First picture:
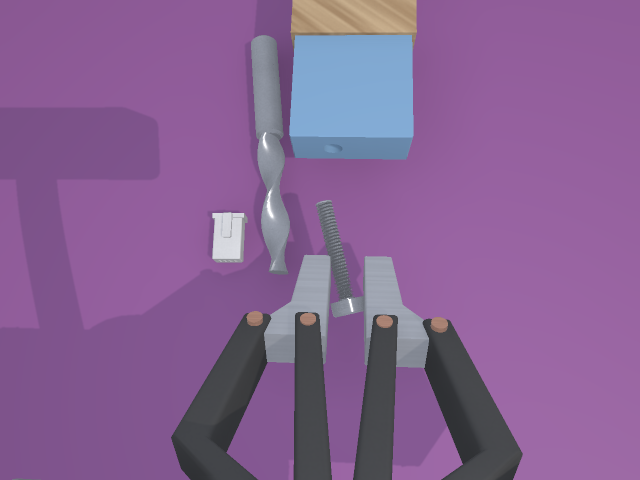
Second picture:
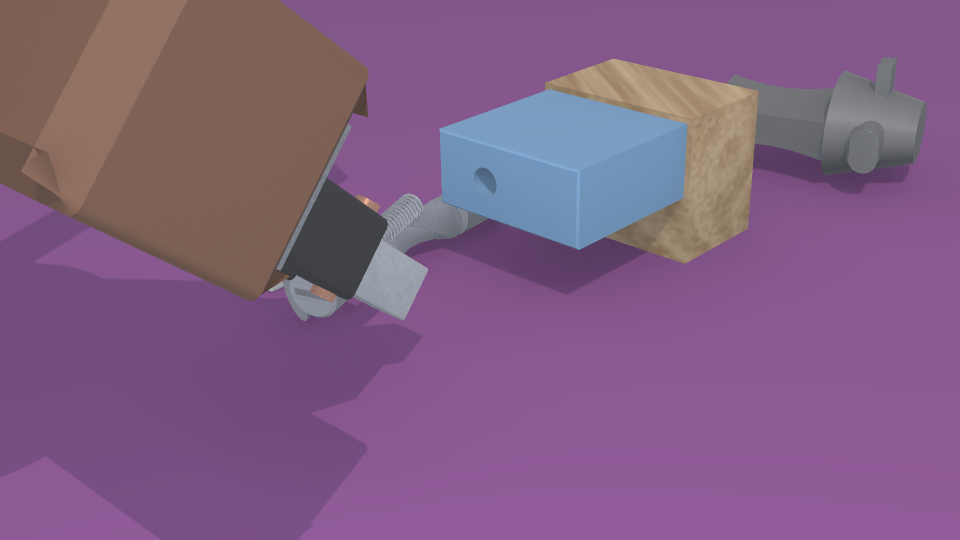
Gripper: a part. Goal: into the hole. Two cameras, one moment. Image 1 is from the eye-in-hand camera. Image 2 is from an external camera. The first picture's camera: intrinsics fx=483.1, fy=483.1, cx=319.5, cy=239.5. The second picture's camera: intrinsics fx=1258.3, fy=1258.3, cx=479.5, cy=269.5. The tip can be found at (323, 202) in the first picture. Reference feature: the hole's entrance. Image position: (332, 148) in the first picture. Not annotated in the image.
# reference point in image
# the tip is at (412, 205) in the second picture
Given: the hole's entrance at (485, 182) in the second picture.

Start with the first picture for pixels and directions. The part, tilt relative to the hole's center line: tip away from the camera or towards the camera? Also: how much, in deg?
Towards, 6°
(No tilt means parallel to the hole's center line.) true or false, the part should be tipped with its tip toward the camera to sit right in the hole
false
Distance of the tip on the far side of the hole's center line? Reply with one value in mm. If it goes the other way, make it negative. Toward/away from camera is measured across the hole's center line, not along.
-0.1
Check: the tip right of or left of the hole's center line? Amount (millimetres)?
Left, 2.6 mm
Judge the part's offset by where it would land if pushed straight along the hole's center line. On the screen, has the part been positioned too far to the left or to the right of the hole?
It has been positioned too far to the left.
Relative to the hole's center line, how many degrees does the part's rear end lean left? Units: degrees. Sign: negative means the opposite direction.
-15
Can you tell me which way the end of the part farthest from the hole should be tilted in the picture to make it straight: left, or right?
Left
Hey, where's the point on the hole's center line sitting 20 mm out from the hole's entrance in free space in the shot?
(331, 201)
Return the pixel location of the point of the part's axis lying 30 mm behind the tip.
(343, 286)
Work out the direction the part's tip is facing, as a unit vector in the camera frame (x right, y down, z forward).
[-0.23, -0.96, 0.16]
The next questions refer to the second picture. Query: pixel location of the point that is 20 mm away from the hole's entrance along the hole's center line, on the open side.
(422, 208)
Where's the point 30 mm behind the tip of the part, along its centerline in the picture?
(337, 271)
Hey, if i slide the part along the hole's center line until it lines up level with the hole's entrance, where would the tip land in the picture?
(476, 178)
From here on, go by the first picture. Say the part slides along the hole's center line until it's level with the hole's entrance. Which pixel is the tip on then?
(325, 148)
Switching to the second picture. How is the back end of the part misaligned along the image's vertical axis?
Tilted down
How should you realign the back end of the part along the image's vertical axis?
Tilt it up
